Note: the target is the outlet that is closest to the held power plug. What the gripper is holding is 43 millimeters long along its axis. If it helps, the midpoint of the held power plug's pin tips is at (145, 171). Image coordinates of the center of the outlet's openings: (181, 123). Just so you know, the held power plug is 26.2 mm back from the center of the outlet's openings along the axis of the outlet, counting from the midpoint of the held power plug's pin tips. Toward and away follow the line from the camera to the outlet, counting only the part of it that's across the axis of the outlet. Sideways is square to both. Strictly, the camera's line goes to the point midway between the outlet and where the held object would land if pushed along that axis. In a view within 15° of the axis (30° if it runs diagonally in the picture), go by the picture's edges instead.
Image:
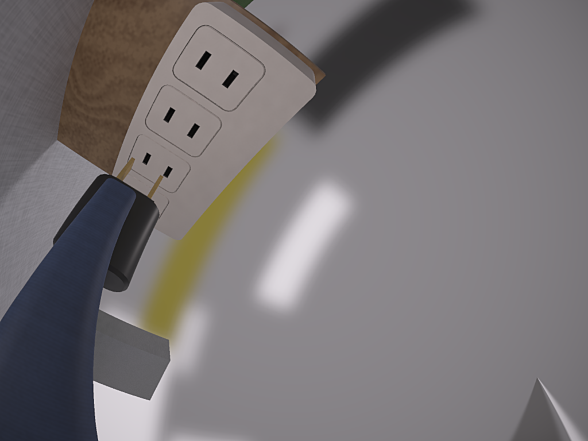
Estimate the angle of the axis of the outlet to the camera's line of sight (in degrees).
35
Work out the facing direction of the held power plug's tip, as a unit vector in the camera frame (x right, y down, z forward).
[0.04, -0.72, 0.69]
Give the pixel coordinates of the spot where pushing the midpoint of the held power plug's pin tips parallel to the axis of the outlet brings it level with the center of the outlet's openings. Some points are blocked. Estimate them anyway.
(171, 136)
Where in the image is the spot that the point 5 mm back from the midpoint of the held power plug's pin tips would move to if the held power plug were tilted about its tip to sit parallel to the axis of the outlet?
(139, 180)
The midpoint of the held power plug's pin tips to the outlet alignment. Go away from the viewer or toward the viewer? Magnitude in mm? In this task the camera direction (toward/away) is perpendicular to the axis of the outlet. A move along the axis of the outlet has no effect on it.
8.6 mm toward
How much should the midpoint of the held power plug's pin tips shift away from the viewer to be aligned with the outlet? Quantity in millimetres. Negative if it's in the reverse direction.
-8.6
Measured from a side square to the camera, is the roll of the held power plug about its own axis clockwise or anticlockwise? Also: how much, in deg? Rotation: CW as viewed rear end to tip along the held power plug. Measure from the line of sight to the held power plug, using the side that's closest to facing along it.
7° anticlockwise
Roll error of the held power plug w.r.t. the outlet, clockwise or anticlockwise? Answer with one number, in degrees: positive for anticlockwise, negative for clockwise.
0
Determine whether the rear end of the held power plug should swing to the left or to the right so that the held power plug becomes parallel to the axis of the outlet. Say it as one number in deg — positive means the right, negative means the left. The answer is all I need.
0
